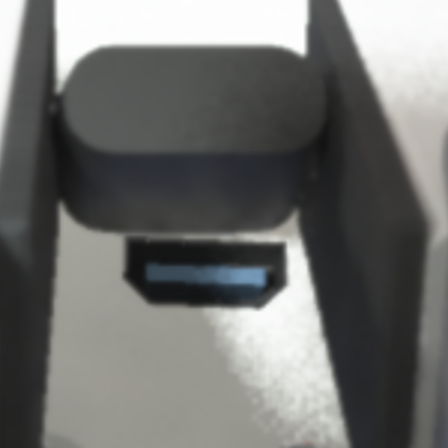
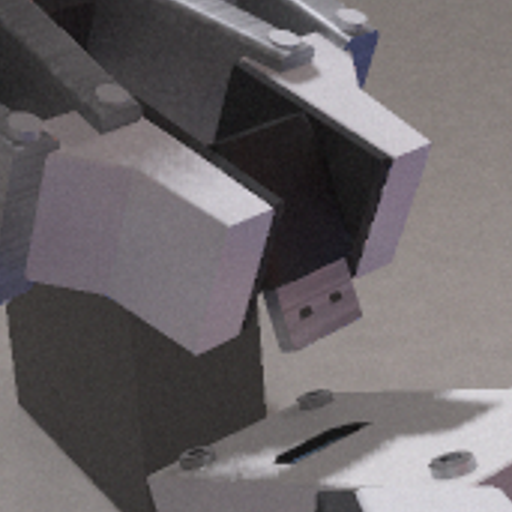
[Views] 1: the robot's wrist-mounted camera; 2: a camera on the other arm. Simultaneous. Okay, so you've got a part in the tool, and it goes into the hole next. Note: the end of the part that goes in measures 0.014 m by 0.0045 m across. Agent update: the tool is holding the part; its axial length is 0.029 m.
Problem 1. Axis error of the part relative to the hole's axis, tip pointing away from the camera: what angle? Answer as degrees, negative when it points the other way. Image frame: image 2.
1
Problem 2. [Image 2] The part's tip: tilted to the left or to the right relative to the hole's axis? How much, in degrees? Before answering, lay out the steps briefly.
Tip at [318, 335]
20 mm back along its center line: [273, 194]
If it were straight, that would be at [275, 193]
The difference has a component of 2.1 px to the left
At about 7.55 px/mm, that's 2.1 / 7.55 = 0.3 mm
Its tail end leans asin(0.3 / 20) = 1° that way, so its tip points to the right
So: Right, 1°
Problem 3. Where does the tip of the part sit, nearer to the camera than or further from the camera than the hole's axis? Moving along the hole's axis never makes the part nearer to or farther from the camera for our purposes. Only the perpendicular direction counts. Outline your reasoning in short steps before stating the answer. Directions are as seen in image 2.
Tip at [318, 335], hole at [318, 443]
Gap along the axis ≈ 14.0 mm
Pushed straight in, it lands at [347, 434]
Its miss has a component of 1.1 px further from the camera
Scale that way ≈ 1.87 px/mm
Offset = 1.1 / 1.87 = 0.6 mm
So: Further
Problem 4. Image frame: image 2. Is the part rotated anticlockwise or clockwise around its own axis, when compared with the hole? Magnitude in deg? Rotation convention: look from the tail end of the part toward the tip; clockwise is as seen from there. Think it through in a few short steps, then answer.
Across its tip, its midline runs from [283, 353] to [351, 318]
Matched to the hole, that would run from [282, 353] to [352, 318]
So it's rolled about 2° anticlockwise
So: Anticlockwise, 2°
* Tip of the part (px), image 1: [173, 209]
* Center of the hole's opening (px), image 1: [205, 272]
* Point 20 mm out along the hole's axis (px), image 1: [218, 221]
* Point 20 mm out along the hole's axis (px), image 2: [275, 302]
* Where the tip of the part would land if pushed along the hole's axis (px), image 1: [169, 245]
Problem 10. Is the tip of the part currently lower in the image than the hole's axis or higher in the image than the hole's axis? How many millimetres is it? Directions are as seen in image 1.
Higher, 2.4 mm
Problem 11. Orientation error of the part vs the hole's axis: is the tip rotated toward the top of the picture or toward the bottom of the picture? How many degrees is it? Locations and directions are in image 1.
0°
